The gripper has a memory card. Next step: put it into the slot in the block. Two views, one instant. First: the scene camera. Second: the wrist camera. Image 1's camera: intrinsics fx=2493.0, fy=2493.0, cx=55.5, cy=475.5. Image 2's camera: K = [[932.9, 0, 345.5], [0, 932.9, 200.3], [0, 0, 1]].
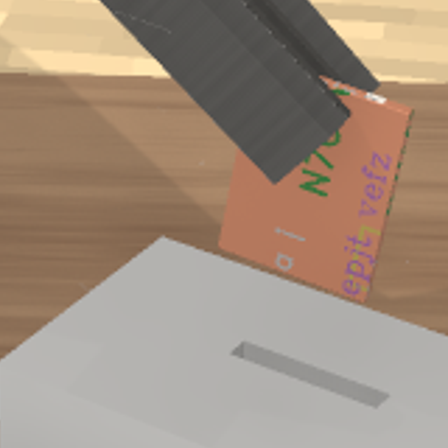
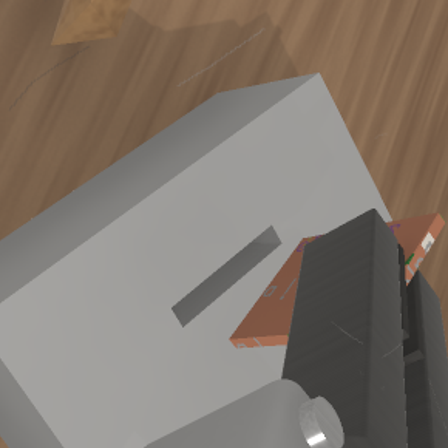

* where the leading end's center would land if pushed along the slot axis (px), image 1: (289, 367)
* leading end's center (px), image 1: (292, 273)
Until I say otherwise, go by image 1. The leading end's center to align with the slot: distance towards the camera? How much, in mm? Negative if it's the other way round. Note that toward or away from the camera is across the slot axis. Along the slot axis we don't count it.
1.6
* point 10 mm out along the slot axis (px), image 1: (311, 318)
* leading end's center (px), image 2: (270, 291)
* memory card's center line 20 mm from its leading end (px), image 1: (318, 157)
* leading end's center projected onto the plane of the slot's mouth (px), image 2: (216, 286)
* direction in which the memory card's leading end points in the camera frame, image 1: [-0.13, 0.79, 0.60]
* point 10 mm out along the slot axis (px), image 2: (260, 276)
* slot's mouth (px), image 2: (229, 274)
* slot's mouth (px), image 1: (308, 373)
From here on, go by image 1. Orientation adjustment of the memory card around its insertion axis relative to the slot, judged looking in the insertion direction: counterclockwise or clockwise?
clockwise
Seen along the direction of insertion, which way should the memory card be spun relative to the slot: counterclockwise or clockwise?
It should be spun clockwise.
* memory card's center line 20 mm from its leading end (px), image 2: (352, 280)
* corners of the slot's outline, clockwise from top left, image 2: (170, 308), (271, 224), (282, 243), (182, 327)
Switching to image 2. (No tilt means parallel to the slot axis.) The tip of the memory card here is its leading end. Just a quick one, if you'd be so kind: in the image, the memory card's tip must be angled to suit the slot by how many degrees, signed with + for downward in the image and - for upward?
-8.1°
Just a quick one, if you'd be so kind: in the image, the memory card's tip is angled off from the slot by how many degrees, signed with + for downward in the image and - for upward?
+8.1°
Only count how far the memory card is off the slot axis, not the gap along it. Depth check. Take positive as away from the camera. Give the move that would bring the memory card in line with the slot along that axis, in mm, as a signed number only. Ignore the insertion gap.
+2.5
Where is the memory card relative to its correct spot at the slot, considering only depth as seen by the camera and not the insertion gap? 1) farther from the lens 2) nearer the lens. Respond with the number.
2
